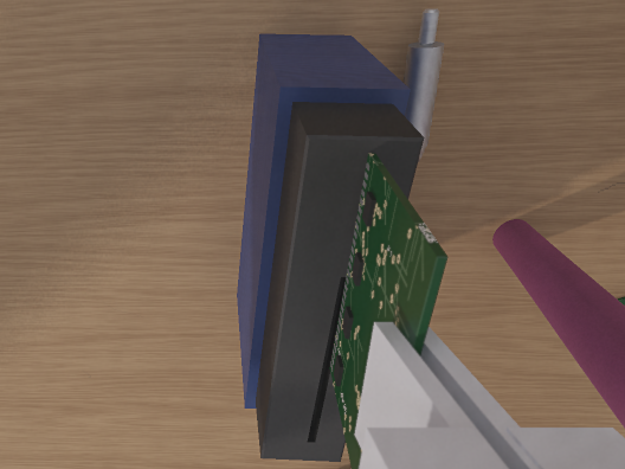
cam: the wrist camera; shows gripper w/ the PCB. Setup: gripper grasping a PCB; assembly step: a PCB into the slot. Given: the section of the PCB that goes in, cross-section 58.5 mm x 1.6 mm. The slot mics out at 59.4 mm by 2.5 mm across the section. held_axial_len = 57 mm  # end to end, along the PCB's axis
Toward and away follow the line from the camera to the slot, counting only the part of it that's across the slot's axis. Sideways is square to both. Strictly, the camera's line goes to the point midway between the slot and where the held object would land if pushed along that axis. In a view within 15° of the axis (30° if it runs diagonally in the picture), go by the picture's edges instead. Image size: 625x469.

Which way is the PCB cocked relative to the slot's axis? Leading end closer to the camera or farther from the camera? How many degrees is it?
4° farther

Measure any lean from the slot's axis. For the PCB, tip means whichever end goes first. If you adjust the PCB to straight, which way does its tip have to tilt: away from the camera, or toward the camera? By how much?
Toward the camera, 4 degrees

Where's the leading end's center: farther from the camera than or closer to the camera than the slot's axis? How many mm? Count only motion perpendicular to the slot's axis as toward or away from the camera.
29.5 mm closer

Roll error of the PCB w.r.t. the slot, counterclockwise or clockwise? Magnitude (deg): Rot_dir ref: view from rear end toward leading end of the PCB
1° counterclockwise

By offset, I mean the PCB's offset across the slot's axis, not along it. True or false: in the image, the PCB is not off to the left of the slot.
True

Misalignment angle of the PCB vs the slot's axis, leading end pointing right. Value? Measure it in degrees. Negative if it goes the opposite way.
+1
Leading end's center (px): (350, 272)
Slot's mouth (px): (326, 368)
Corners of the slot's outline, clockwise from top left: (340, 277), (350, 277), (315, 442), (307, 442)
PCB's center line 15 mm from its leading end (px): (359, 300)
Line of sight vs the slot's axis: 39°
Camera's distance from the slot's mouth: 17.7 cm
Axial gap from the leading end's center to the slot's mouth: 2.0 mm
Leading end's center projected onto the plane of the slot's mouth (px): (348, 268)
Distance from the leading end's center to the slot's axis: 32.2 mm
